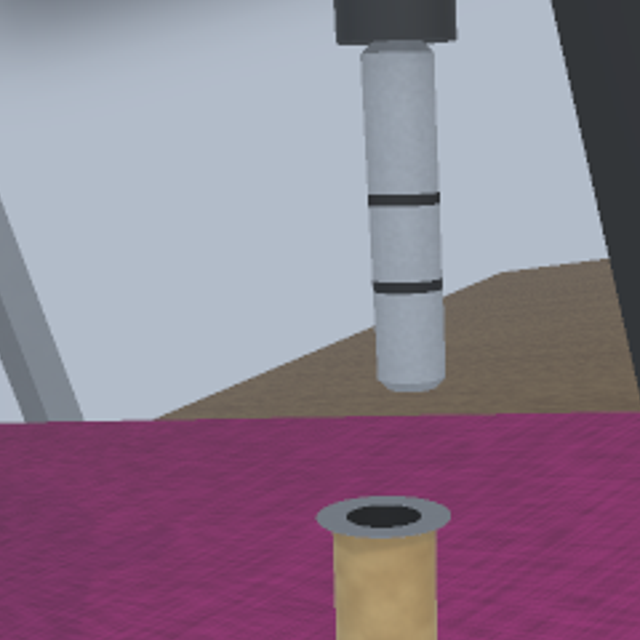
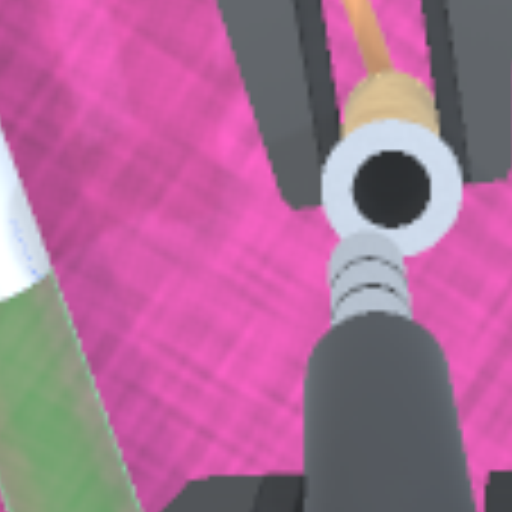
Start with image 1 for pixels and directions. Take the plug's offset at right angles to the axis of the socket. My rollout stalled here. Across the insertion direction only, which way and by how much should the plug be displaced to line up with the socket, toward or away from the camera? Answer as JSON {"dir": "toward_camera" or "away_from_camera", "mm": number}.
{"dir": "toward_camera", "mm": 3.3}
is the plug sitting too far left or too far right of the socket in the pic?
too far right
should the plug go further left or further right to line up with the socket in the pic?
further left
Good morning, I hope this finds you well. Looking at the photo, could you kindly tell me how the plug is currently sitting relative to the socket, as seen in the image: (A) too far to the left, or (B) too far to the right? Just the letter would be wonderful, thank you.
B
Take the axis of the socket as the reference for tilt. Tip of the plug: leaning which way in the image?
Right
